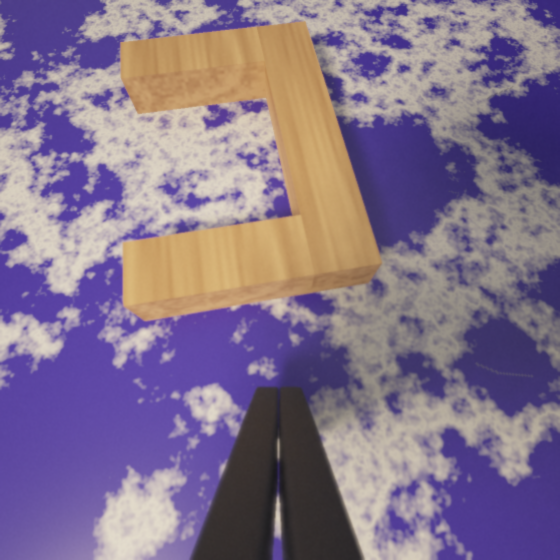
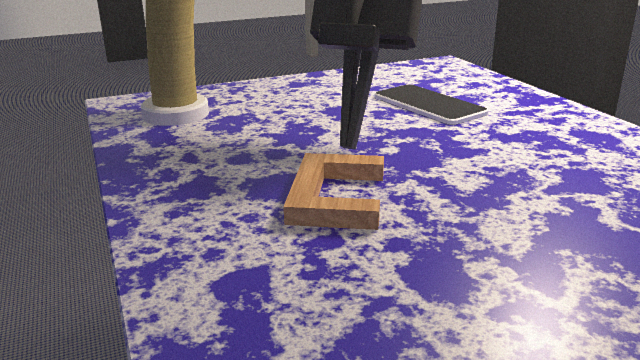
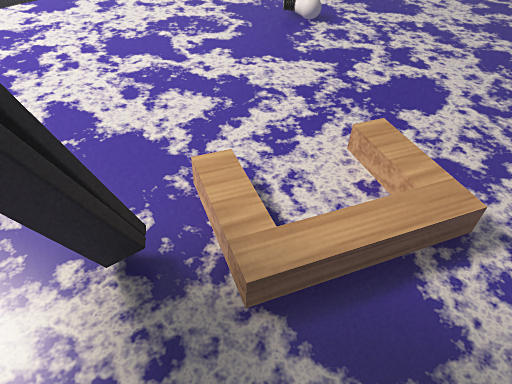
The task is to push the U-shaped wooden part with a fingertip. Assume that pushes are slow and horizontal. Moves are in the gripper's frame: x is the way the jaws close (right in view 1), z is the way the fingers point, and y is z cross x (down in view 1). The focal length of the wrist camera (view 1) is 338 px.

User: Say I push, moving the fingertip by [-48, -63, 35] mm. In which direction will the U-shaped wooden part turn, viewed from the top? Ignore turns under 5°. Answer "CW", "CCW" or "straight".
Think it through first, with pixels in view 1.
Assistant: The push goes from [278, 420] to [155, 216].
In view 1, it goes mostly up.
The center of mass is at [258, 150].
The push's line passes left of the center of mass.
Pushing up, left of the center of mass, turns it clockwise.
Answer: CW

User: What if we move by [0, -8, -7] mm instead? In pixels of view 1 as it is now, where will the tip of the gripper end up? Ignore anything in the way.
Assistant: [278, 408]

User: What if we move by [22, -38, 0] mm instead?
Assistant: [356, 297]
